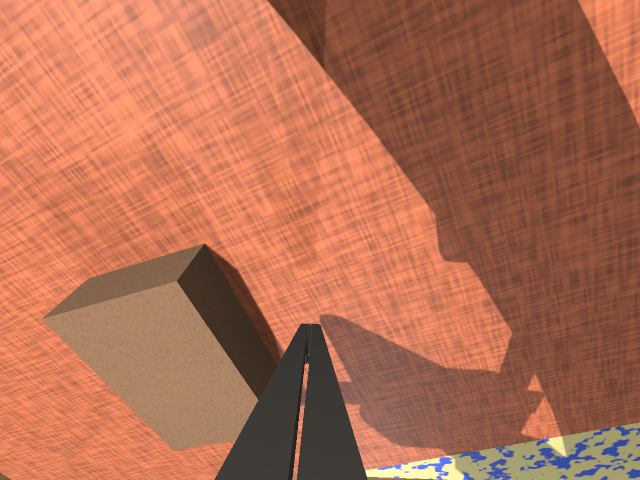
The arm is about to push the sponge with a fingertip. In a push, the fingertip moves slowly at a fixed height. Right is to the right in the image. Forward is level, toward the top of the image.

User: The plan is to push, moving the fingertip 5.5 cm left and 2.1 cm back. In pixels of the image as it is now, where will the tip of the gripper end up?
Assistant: (205, 353)

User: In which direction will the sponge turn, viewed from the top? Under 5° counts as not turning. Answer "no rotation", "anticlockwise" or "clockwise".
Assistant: no rotation

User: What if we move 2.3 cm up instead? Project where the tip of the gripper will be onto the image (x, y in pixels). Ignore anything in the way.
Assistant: (306, 367)

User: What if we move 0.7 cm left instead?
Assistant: (296, 326)

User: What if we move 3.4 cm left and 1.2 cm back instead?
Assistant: (244, 343)

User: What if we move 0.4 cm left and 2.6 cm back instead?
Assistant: (304, 364)
